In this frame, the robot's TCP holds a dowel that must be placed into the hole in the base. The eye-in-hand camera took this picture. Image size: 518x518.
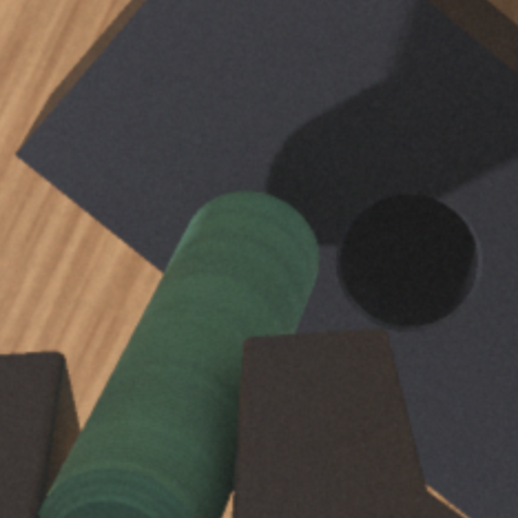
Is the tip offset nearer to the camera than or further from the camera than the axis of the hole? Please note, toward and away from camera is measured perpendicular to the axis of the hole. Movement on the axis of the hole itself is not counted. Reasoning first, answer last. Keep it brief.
Tip at (255, 245), hole at (409, 262)
Gap along the axis ≈ 4.1 mm
Pushed straight in, it lands at (260, 223)
Its miss has a component of 18.6 px nearer to the camera
Scale that way ≈ 14.23 px/mm
Offset = 18.6 / 14.23 = 1.3 mm
Final answer: nearer
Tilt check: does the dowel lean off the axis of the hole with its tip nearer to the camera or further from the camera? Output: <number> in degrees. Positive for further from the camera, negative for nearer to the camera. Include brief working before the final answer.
Tip at (255, 245)
20 mm back along its center line: (179, 411)
If it were straight, that would be at (226, 370)
The difference has a component of 49.6 px further from the camera
At about 16.64 px/mm, that's 49.6 / 16.64 = 3.0 mm
Its rear end leans asin(3.0 / 20) = 9° that way, so its tip points nearer to the camera
Final answer: -9
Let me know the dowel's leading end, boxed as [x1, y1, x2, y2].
[205, 199, 305, 291]
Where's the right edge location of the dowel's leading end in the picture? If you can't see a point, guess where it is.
(305, 255)
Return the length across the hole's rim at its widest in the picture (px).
138
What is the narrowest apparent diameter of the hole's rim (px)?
132
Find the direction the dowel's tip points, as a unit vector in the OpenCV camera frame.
[0.13, -0.27, 0.95]
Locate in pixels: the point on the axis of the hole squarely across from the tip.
(408, 285)
